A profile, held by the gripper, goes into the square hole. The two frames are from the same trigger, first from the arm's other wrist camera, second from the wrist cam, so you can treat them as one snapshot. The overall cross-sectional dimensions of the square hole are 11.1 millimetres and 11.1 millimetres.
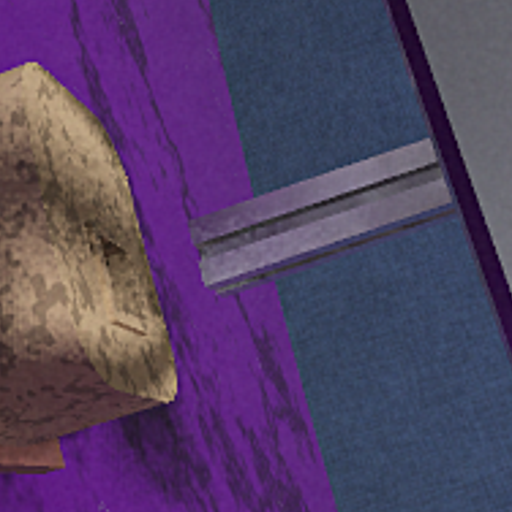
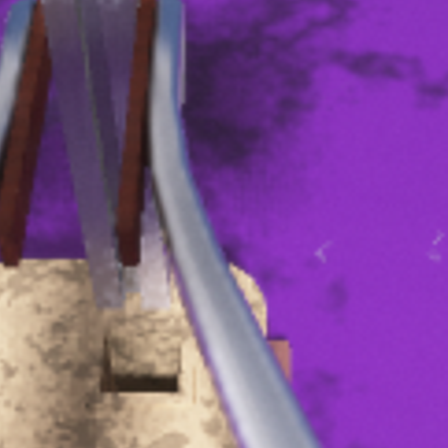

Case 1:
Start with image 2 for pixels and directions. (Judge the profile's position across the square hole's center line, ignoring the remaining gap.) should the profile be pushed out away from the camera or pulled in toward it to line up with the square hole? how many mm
pulled in toward the camera, 4.8 mm
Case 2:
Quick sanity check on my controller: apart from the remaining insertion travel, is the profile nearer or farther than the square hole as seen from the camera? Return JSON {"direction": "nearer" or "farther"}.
{"direction": "farther"}
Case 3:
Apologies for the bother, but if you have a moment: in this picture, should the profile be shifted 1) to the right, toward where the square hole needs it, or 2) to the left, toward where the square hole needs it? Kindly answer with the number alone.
2
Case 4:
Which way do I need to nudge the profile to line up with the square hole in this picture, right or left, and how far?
Left, 1.0 mm
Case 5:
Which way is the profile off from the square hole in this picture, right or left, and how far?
Right, 1.0 mm
